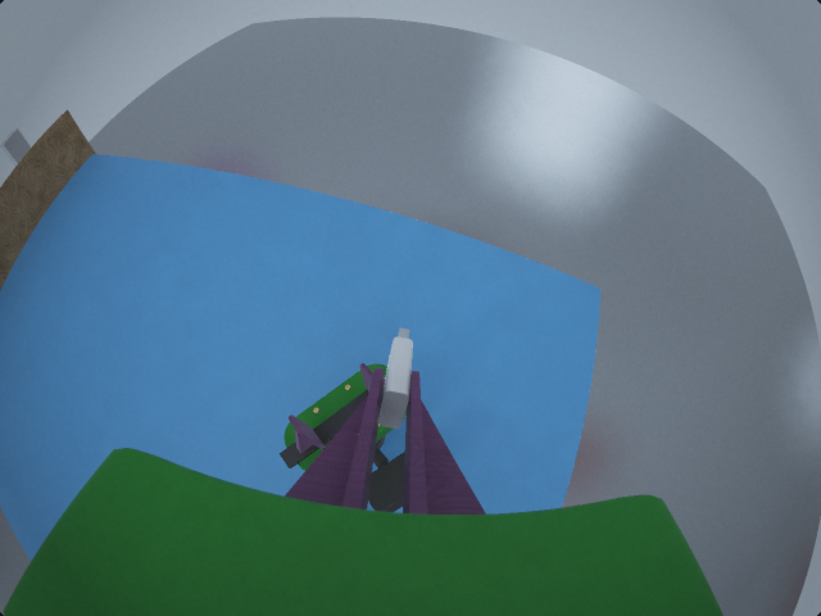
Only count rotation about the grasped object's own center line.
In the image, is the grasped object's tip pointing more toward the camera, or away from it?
away

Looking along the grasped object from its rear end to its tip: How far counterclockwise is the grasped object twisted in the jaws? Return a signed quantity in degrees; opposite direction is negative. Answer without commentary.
-7
